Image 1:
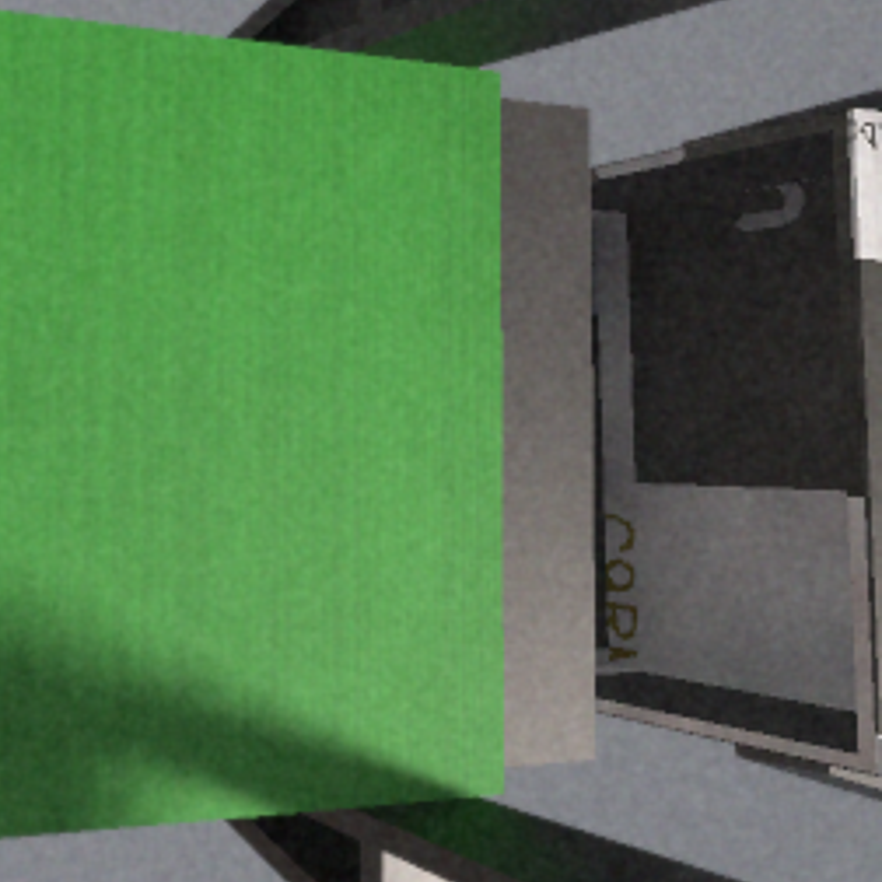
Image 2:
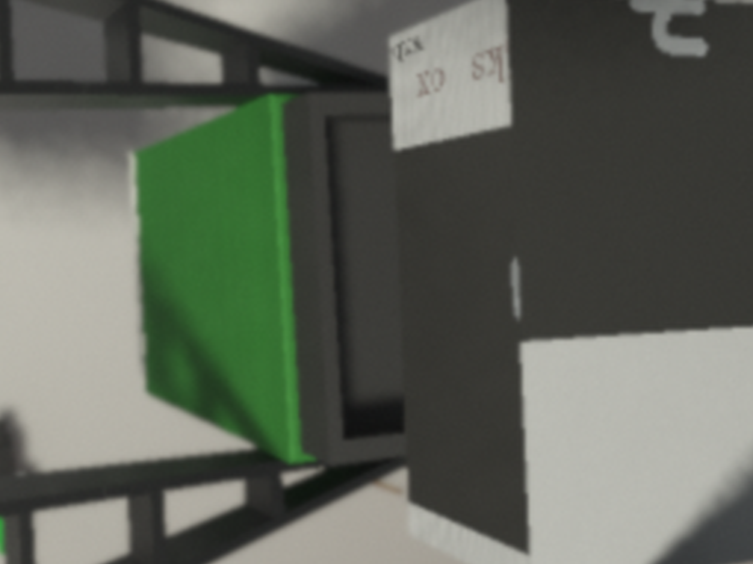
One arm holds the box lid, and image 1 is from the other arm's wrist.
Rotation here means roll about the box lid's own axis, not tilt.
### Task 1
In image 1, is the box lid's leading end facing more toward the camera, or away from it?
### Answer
Toward
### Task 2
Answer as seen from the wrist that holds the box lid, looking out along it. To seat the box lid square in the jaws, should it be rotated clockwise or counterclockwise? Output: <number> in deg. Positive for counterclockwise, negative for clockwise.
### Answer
-3
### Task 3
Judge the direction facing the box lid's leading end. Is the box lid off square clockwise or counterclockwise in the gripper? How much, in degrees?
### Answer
3° clockwise
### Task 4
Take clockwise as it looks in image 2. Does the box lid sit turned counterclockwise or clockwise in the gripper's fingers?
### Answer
Counterclockwise
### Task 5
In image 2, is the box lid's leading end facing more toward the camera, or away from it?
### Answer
Away
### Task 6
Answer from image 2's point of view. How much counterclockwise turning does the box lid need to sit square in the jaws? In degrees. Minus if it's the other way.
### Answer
-3
